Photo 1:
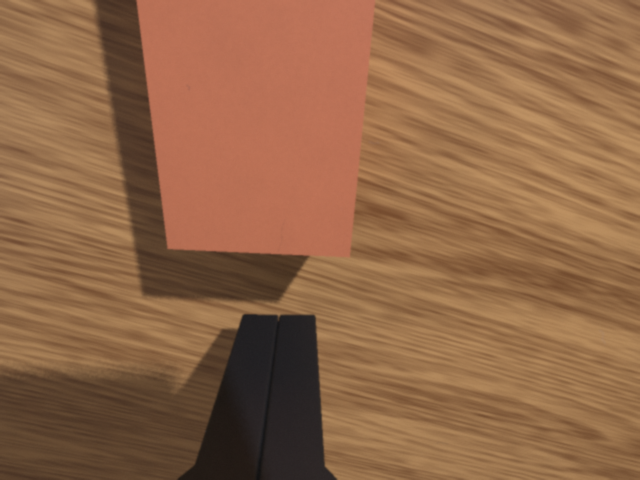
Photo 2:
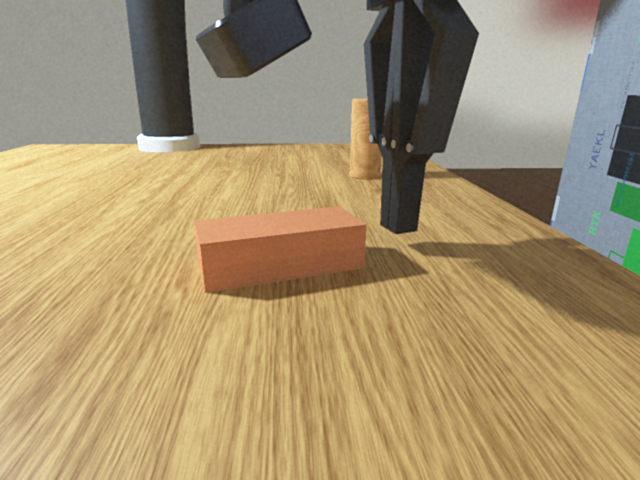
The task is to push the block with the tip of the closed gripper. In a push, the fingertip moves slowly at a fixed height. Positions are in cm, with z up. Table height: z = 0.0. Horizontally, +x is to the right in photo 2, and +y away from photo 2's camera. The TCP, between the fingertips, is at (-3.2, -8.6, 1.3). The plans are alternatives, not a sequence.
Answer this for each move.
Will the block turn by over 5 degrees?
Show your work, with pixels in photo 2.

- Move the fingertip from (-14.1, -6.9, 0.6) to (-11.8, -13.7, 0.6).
Center of mass: (280, 244)
Path: (230, 227) to (247, 272)
Looking along the push, its line passes 2.1 cm right of the center of mass.
Pushing on the right turns it counterclockwise.
Answer: Yes.

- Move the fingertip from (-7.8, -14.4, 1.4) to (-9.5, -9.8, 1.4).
Center of mass: (280, 244)
Path: (326, 264) to (296, 231)
Looking along the push, its line passes 1.4 cm right of the center of mass.
Pushing on the right turns it counterclockwise.
Answer: Yes.

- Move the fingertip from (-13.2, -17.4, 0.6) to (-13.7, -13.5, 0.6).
Center of mass: (280, 244)
Path: (201, 309) to (211, 271)
Looking along the push, its line passes 3.6 cm left of the center of mass.
Pushing on the left turns it clockwise.
Answer: Yes.

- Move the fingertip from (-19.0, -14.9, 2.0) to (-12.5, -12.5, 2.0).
Center of mass: (280, 244)
Path: (89, 256) to (237, 238)
Looking along the push, its line passes 0.1 cm right of the center of mass.
That leaves almost no lever to turn it.
Answer: No.

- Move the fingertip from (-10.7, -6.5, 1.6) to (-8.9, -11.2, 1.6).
Center of mass: (280, 244)
Path: (281, 211) to (305, 236)
Looking along the push, its line passes 1.4 cm left of the center of mass.
Pushing on the left turns it clockwise.
Answer: Yes.
